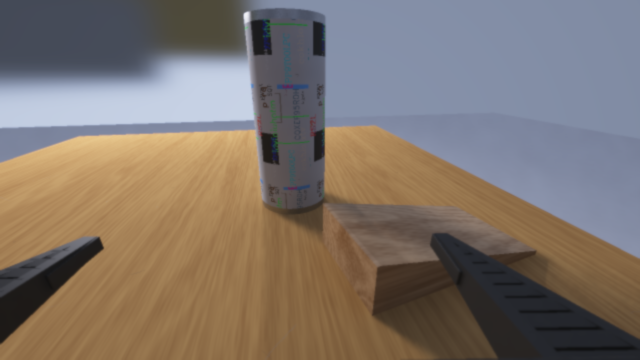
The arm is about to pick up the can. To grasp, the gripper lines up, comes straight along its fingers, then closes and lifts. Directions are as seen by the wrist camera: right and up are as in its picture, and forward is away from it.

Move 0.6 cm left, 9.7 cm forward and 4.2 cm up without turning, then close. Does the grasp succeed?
No

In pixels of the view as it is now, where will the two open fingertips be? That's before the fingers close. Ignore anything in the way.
(211, 149) and (364, 148)

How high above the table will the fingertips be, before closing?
5.0 cm

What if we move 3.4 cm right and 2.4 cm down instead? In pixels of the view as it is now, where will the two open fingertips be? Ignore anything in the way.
(205, 315) and (532, 311)

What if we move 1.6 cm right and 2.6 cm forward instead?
(192, 227) and (441, 225)

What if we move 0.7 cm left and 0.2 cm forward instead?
(86, 240) and (406, 237)

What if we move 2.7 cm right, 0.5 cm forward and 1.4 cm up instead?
(190, 200) and (500, 198)
